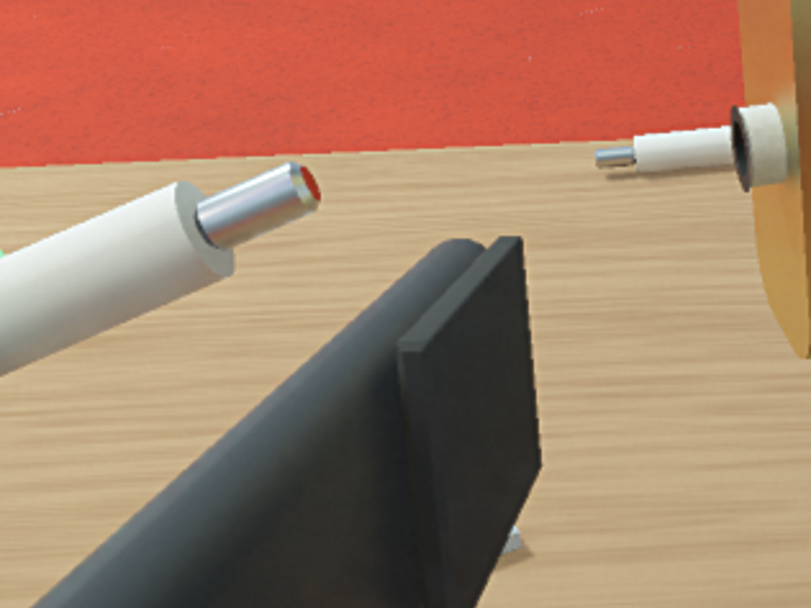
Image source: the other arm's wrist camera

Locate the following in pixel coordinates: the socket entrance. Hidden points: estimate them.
x=740, y=148

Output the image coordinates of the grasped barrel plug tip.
x=311, y=183

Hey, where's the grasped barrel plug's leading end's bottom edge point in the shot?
x=319, y=201

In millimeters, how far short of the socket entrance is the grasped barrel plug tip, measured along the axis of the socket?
41.7 mm

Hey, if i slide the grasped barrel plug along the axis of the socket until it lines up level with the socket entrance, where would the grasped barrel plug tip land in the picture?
x=725, y=124

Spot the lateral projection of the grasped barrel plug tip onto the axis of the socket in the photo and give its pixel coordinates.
x=308, y=212

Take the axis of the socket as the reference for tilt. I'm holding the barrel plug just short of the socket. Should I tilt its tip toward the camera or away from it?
Away from the camera.

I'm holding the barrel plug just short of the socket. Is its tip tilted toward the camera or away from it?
Toward the camera.

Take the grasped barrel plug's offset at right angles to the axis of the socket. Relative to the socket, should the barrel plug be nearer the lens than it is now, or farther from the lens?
Nearer

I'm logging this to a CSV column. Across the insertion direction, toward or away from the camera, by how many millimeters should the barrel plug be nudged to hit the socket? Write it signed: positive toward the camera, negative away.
6.4

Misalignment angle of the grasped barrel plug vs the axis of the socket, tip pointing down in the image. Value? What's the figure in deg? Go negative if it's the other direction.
-16

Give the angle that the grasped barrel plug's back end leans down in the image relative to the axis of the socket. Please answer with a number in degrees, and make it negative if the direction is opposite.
16
